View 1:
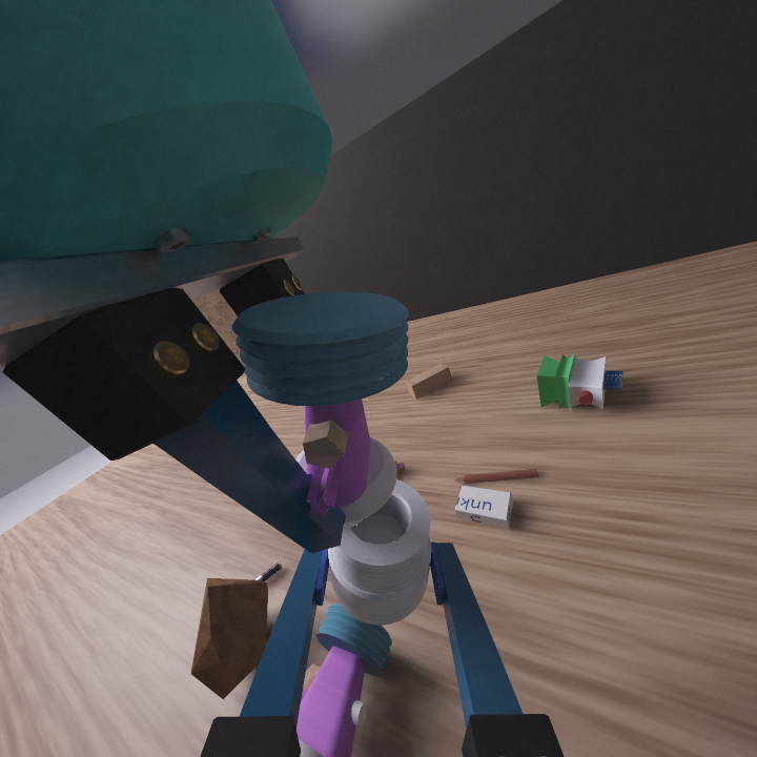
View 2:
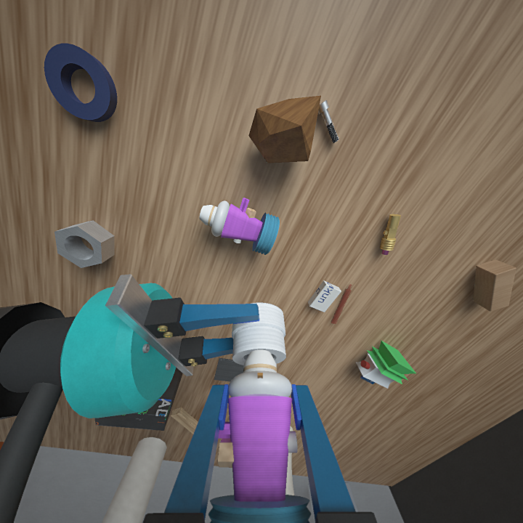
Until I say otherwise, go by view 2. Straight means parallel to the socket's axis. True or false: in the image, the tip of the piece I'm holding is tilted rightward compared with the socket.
True
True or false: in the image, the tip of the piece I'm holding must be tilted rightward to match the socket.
False
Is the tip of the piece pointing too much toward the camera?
No
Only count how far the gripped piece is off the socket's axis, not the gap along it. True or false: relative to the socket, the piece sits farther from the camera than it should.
False
